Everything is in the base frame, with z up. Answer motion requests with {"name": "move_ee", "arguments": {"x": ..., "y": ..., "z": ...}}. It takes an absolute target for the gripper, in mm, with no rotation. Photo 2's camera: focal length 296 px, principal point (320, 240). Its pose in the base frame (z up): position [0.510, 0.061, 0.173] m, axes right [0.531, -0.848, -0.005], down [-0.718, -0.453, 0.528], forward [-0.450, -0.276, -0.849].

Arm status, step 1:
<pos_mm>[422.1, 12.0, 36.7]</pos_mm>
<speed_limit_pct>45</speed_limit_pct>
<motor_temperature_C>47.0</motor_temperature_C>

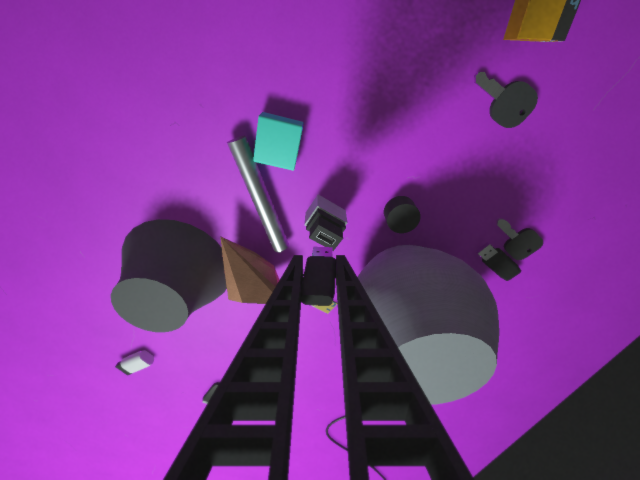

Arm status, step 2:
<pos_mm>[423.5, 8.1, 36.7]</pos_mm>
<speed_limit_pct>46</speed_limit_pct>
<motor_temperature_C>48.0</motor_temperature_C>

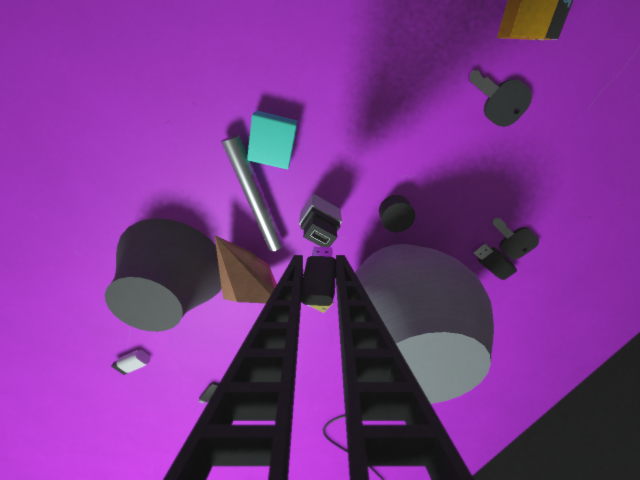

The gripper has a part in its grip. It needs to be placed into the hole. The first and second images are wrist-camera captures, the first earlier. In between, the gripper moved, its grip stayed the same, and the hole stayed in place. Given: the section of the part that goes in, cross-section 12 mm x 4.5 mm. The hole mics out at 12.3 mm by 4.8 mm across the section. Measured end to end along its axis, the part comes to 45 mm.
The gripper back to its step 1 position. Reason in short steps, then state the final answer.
Now at [423.5, 8.1, 36.7]
Move by [-1.4, 3.9, 0.0]
x: 423.5 - 1.4 = 422.1
y: 8.1 + 3.9 = 12.0
z: 36.7 + 0.0 = 36.7
=> {"name": "move_ee", "arguments": {"x": 422.1, "y": 12.0, "z": 36.7}}
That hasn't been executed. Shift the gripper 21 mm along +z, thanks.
{"name": "move_ee", "arguments": {"x": 423.5, "y": 8.1, "z": 57.7}}
